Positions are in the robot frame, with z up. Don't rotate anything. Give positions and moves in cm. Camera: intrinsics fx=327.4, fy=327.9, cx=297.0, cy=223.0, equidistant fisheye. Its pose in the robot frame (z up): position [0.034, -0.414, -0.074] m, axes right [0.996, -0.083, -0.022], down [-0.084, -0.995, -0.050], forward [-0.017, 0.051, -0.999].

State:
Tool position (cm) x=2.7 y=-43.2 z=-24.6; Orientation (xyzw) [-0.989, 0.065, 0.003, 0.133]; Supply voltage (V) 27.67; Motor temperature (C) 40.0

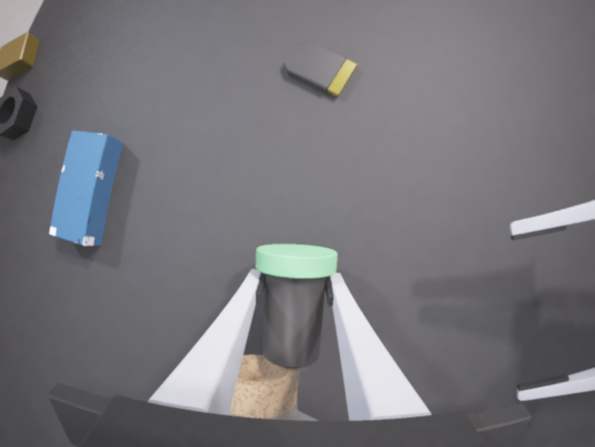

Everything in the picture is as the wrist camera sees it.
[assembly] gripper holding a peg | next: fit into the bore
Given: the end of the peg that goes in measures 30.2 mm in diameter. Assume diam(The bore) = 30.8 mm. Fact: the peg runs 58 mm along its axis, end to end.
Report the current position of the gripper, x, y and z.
x=2.7 y=-43.2 z=-24.6
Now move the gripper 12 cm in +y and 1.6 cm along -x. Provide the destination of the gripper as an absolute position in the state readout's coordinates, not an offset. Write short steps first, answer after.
Now at x=2.7 y=-43.2 z=-24.6
Move by x=-1.6 y=12.0 z=0.0
x: 2.7 - 1.6 = 1.1
y: -43.2 + 12.0 = -31.2
z: -24.6 + 0.0 = -24.6
Final answer: x=1.1 y=-31.2 z=-24.6
